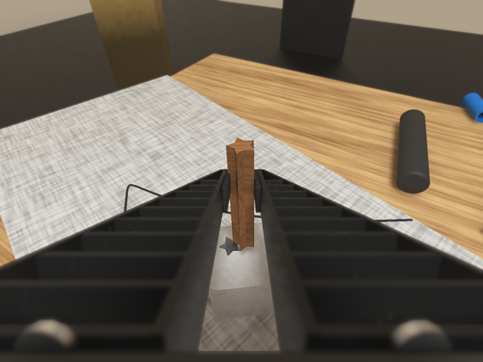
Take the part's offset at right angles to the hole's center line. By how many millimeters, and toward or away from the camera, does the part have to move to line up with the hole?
6 mm away from the camera.
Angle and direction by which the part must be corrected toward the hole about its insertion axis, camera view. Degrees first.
6° counterclockwise
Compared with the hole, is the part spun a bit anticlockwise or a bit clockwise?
clockwise
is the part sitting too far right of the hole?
yes
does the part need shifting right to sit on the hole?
no
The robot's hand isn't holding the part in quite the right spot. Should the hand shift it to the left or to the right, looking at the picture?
It should shift it to the left.
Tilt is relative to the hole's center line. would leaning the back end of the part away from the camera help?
no
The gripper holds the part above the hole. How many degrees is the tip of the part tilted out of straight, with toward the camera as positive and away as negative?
+3°
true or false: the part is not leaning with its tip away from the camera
true
